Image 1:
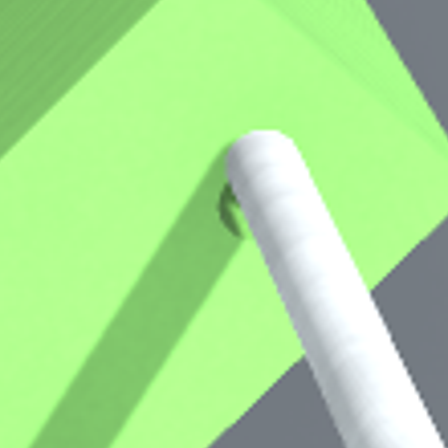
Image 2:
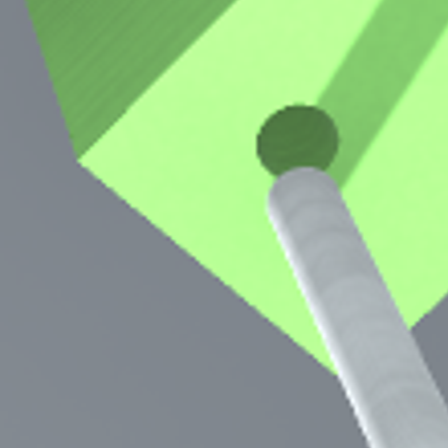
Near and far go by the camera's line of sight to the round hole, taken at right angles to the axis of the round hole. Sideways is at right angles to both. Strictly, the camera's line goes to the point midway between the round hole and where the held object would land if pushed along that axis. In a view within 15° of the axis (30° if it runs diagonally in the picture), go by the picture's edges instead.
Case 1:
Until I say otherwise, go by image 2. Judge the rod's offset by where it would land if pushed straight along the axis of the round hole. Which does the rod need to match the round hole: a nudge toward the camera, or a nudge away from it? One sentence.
It needs a nudge toward the camera.
